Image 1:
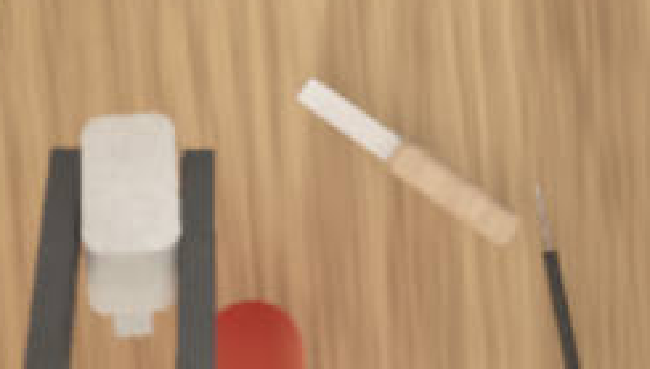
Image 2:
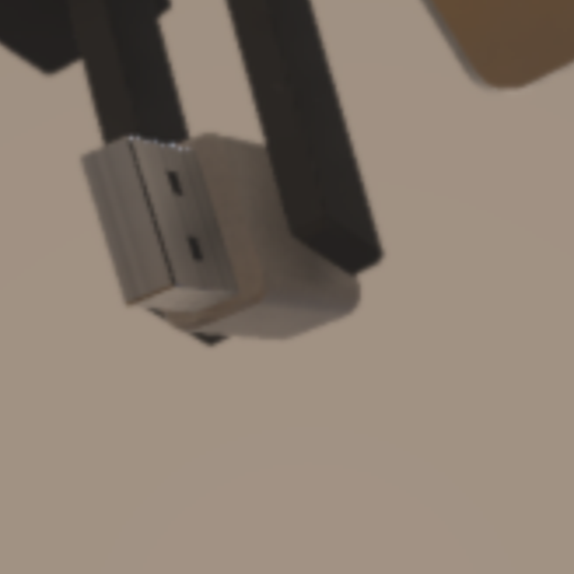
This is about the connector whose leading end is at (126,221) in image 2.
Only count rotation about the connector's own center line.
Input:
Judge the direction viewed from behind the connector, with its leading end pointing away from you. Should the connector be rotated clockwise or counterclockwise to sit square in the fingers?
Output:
clockwise
